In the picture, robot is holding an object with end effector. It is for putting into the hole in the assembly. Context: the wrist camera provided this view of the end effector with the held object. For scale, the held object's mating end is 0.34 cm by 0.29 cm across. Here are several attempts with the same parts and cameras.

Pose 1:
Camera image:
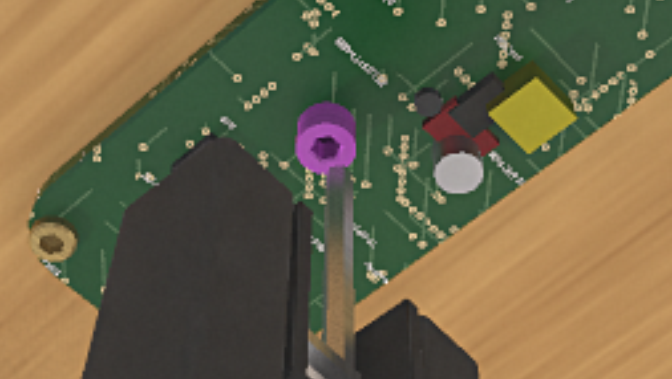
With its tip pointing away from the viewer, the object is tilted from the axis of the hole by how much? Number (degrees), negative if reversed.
0
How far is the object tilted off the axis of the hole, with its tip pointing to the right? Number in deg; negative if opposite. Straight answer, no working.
0

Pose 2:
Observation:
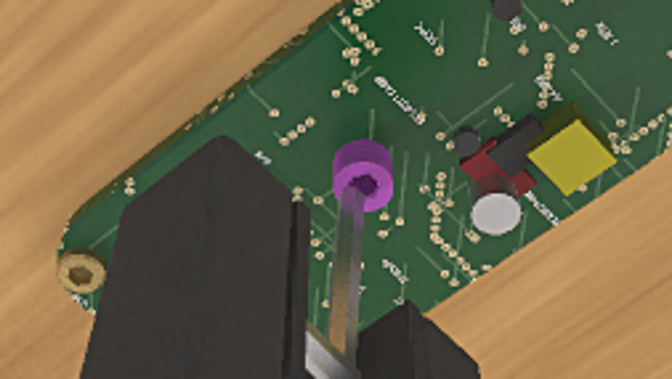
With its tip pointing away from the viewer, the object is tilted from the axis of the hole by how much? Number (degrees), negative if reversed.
6
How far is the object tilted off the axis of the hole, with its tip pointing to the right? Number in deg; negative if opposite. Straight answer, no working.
2

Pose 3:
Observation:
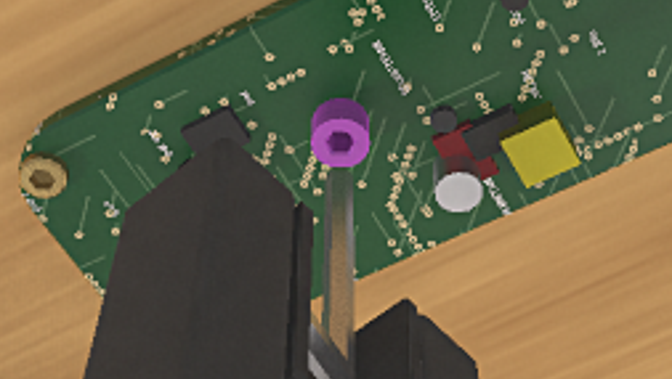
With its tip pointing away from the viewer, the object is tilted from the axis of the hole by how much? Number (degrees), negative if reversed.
0
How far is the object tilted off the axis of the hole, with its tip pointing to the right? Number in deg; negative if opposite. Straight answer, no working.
0

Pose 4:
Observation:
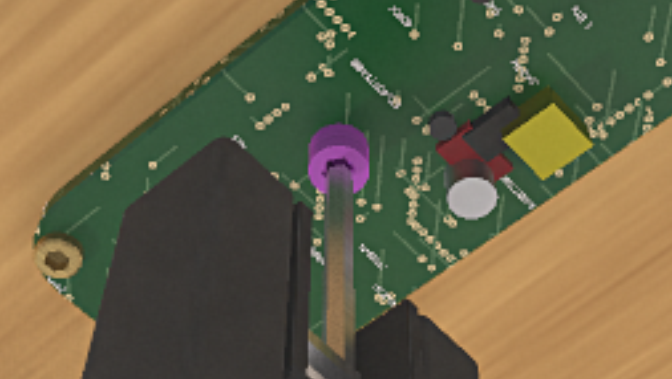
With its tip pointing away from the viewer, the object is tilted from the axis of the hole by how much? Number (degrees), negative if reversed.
0
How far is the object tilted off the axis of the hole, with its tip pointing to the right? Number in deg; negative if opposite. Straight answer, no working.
0

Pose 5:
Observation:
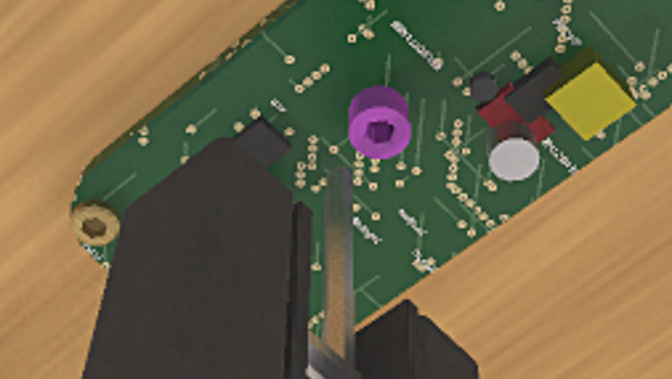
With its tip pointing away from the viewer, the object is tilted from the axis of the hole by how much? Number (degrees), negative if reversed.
0
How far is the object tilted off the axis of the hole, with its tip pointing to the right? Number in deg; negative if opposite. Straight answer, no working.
0

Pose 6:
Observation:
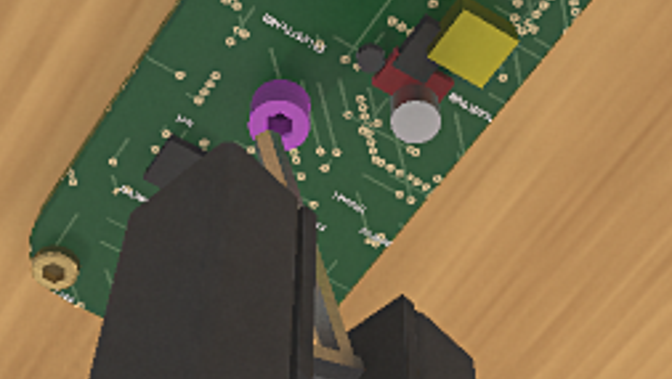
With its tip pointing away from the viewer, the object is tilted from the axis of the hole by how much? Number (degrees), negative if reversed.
-7
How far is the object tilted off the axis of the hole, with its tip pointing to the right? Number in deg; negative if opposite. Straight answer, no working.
-16
